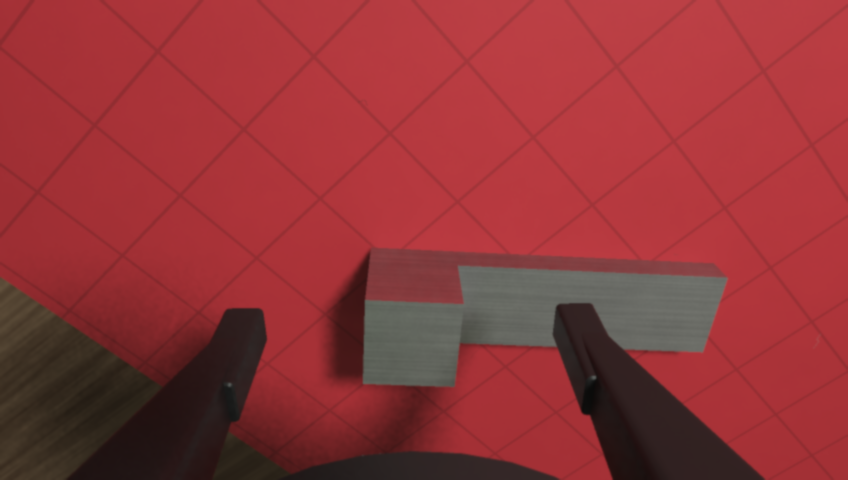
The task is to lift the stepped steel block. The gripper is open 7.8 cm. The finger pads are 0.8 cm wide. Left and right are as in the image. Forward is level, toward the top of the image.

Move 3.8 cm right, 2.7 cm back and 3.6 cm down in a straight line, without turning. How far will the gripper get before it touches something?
About 4.3 cm
